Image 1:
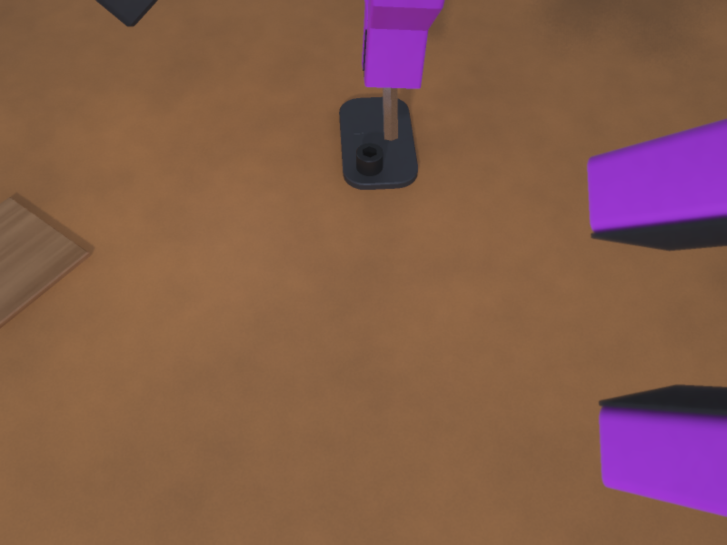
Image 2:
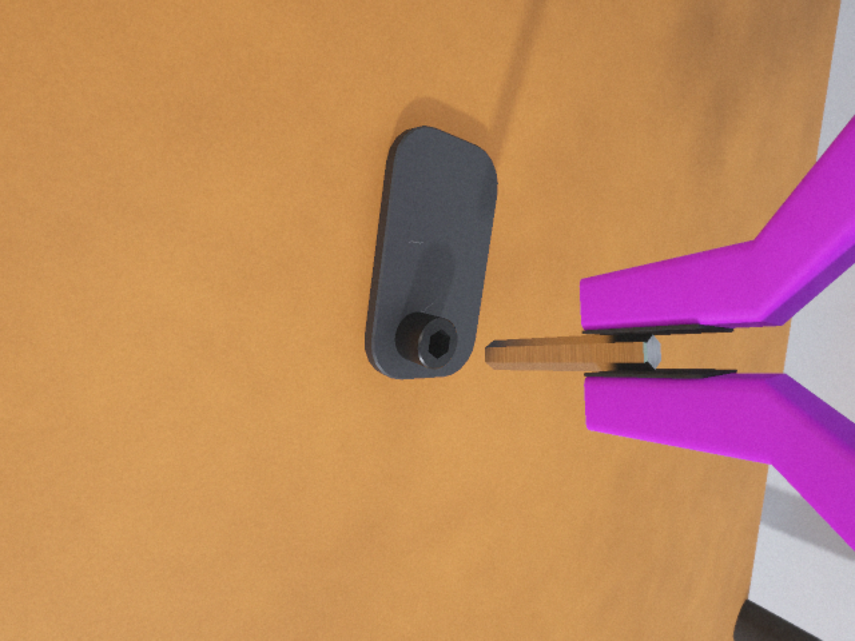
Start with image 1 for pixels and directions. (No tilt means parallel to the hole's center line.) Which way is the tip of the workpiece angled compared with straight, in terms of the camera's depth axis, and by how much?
Toward the camera, 14°
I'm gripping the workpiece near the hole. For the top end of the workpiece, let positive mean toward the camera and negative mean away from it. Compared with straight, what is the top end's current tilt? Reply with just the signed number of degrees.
-14
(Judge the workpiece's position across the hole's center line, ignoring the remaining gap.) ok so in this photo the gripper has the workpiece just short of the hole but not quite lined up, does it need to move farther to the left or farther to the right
farther to the left
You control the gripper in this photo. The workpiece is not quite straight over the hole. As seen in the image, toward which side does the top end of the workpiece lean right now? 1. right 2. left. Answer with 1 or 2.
2
